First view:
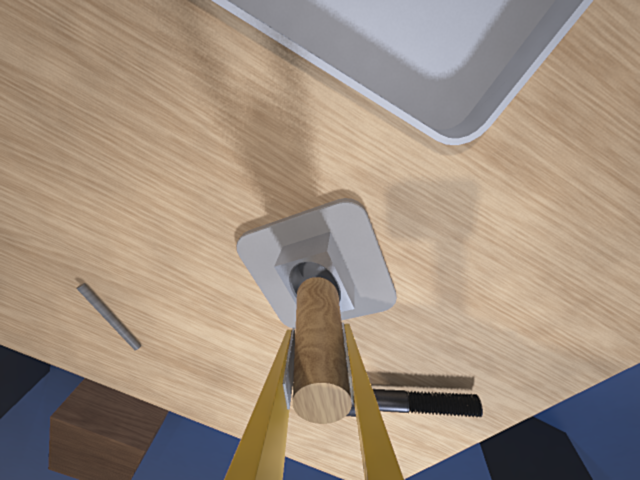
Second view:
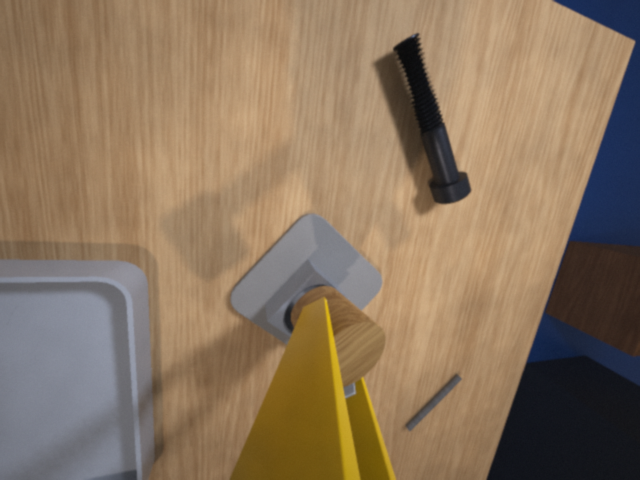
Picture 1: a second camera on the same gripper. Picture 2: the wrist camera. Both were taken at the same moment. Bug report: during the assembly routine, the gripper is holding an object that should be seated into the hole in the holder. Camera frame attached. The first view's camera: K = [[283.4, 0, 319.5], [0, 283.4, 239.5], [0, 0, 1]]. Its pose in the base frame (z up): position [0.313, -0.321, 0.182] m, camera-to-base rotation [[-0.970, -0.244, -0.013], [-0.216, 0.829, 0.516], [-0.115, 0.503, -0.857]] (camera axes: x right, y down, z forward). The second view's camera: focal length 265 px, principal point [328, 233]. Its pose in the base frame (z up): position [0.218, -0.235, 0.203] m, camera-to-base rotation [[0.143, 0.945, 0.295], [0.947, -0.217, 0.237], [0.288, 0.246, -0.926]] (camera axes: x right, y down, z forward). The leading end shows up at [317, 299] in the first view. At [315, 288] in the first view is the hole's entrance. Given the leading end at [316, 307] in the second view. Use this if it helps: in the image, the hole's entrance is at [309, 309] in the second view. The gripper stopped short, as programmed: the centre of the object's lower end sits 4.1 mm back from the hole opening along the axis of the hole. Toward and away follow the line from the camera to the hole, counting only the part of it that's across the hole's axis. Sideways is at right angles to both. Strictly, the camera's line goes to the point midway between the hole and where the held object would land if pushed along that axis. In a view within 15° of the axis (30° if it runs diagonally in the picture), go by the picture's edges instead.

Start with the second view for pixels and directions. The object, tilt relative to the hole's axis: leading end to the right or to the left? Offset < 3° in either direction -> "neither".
Left
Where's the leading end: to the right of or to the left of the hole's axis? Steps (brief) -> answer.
Leading end at [316, 307], hole at [309, 309]
Gap along the axis ≈ 4.1 mm
Pushed straight in, it lands at [314, 304]
Its miss has a component of 6.7 px to the right
Scale that way ≈ 1.68 px/mm
Offset = 6.7 / 1.68 = 4.0 mm
So: Right
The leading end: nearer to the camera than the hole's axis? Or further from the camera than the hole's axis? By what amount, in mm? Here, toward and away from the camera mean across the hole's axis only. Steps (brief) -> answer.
The second view: leading end at [316, 307], hole at [309, 309]
The first view: leading end at [317, 299], hole at [315, 288]
Let g be the gap along the axis, d the offset away from the second view's camera, and s the offset to the right in the second view
s ≈ 4.0 mm
In the second view it looks 0.5 mm out along the axis: 0.54 g + 0.84 d - 0.02 s = 0.5
In the first view it looks 2.6 mm across the axis (right is positive): -0.99 d + 0.15 s = 2.6
Solving: g = 4.2 mm, d = -2.0 mm
So: 2.0 mm nearer
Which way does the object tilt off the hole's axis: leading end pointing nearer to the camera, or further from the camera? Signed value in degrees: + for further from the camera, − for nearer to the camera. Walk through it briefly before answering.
If it were straight, the object would be seen about 33° from end-on
It's seen about 25° from end-on
Its rear end leans 33 - 25 = 8° nearer to the camera, so its leading end points further from the camera
So: 8
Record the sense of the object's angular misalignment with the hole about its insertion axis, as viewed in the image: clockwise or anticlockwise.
clockwise
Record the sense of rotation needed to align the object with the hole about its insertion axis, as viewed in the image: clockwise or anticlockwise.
anticlockwise
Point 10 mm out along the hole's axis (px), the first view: [312, 301]
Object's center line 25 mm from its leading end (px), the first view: [319, 339]
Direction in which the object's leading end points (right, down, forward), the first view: [-0.04, -0.57, 0.82]
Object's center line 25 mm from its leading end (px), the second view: [329, 324]
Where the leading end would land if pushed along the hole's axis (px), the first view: [318, 294]
